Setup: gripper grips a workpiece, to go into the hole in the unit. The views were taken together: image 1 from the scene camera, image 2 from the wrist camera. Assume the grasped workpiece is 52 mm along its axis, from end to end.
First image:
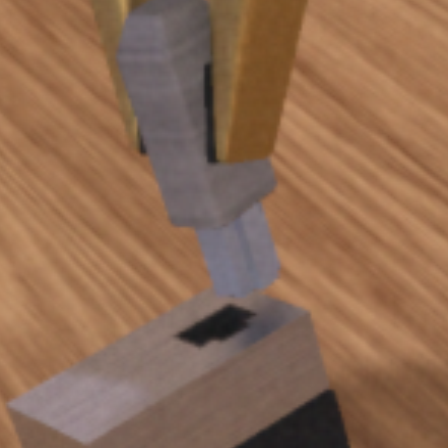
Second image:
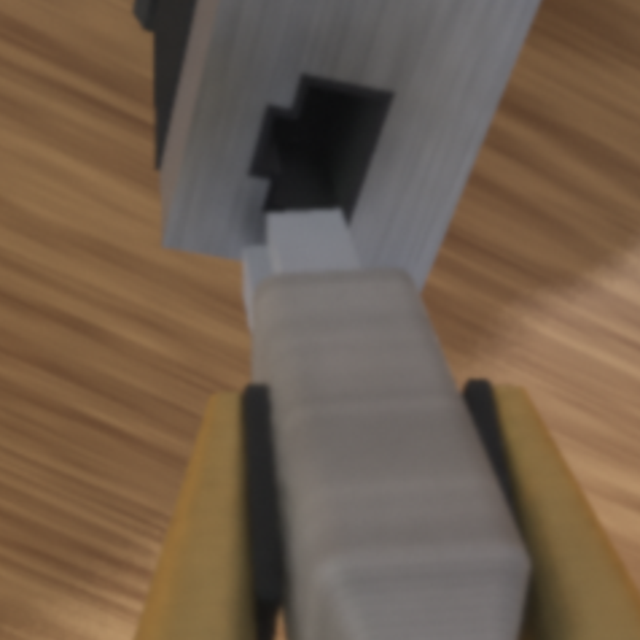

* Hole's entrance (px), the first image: (215,325)
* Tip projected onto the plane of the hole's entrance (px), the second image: (296,243)
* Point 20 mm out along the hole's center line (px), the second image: (357,268)
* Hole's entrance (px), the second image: (326,154)
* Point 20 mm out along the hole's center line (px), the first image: (184,225)
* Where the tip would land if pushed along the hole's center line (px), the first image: (254,302)
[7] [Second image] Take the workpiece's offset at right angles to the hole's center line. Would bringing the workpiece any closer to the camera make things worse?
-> No
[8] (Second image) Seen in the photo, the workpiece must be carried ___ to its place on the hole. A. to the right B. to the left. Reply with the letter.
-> A
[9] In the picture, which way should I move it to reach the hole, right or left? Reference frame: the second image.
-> right
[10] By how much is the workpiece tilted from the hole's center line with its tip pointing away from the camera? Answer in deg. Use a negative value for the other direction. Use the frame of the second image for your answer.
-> -1
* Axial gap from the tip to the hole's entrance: 4.1 mm
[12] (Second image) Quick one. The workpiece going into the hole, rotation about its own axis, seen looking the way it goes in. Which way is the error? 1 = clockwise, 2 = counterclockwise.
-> 2
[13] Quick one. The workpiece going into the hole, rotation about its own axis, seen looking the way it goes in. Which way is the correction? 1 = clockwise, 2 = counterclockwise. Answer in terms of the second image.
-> 1
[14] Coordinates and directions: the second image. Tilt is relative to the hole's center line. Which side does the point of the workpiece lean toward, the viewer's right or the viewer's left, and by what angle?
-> The viewer's left, 2°
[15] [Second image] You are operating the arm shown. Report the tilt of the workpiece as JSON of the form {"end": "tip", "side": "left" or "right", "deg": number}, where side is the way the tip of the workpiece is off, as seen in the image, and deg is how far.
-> {"end": "tip", "side": "left", "deg": 2}
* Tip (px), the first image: (249,282)
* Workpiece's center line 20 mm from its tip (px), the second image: (337,397)
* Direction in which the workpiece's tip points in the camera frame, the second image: [-0.07, -0.65, 0.76]
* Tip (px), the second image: (301,265)
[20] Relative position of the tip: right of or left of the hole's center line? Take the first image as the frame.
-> Right
